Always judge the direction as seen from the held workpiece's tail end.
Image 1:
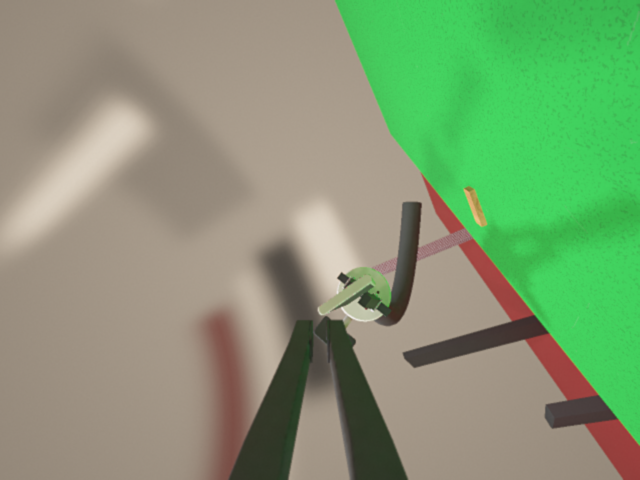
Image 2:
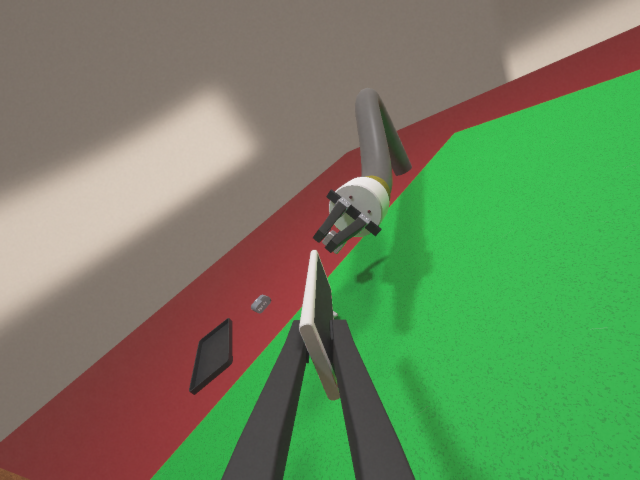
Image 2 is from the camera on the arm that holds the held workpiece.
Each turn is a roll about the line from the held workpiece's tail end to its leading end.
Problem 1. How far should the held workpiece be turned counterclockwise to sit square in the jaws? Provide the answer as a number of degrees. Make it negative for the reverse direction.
-18
